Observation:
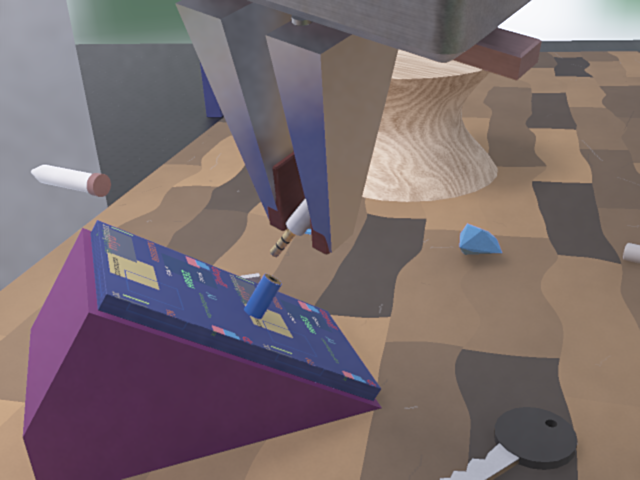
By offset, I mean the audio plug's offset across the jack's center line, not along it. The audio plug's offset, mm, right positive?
-4.4 mm
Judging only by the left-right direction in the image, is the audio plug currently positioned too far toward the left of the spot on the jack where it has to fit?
Yes
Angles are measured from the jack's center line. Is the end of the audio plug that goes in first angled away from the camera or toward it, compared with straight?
away
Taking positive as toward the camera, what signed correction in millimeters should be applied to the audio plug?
-8.0 mm
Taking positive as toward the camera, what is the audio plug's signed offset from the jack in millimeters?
+8.0 mm
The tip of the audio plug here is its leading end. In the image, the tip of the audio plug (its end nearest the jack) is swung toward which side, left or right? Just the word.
left
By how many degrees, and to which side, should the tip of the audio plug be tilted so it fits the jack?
8° to the right
